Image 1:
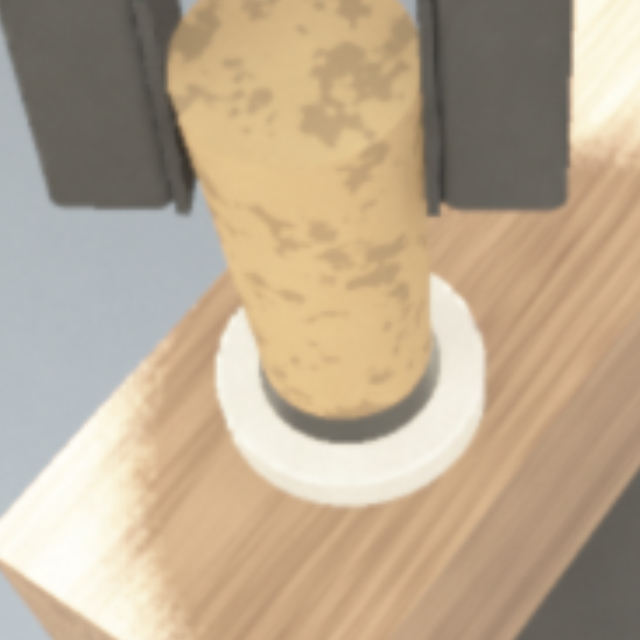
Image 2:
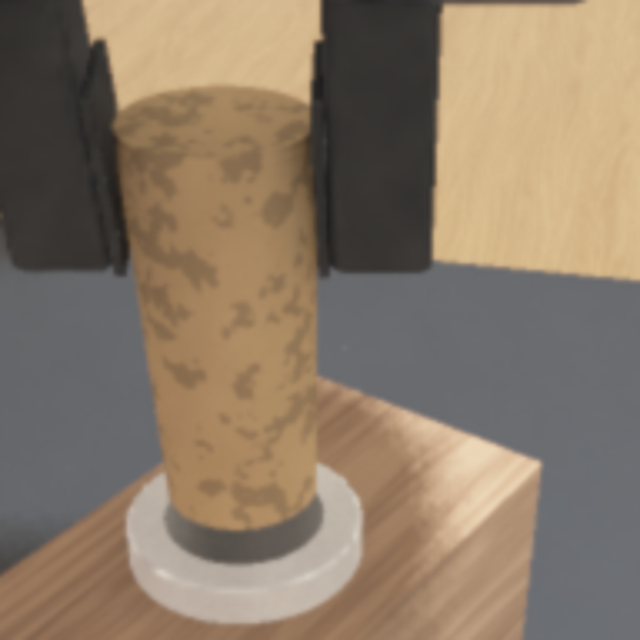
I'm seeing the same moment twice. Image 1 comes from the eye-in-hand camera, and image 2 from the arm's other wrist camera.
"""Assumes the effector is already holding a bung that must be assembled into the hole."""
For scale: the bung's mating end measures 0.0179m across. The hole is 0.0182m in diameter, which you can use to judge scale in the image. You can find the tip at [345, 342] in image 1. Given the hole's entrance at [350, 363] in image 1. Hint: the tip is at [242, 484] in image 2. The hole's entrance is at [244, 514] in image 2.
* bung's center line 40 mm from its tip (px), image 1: [297, 74]
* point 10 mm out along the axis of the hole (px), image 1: [339, 309]
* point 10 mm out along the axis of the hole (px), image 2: [240, 441]
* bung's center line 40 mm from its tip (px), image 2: [216, 135]
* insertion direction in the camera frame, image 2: [-0.02, 0.78, 0.63]
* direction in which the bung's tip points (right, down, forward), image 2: [-0.01, 0.79, 0.61]
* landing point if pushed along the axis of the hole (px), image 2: [244, 514]
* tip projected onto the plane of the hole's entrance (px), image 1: [350, 363]
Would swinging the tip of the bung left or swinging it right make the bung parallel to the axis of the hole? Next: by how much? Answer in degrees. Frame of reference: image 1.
0°
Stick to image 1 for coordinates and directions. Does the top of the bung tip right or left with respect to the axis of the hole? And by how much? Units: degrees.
0°
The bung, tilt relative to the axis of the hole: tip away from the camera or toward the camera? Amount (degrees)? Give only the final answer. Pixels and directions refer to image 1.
away, 1°
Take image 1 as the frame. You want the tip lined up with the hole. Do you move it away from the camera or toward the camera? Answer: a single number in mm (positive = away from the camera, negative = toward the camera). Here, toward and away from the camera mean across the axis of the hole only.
0
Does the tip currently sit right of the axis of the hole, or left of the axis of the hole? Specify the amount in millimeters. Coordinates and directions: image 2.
0 mm
